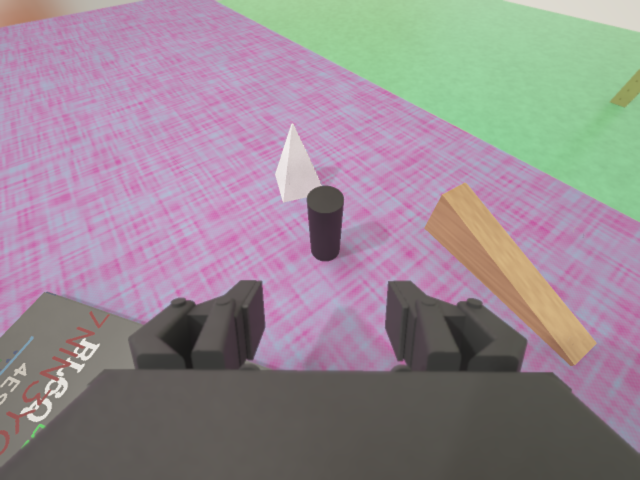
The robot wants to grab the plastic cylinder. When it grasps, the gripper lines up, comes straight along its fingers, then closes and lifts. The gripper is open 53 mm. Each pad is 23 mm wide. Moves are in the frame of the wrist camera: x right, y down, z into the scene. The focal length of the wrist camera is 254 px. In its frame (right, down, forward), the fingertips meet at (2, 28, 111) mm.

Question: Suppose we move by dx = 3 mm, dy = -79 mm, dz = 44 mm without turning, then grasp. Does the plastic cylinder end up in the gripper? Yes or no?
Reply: No
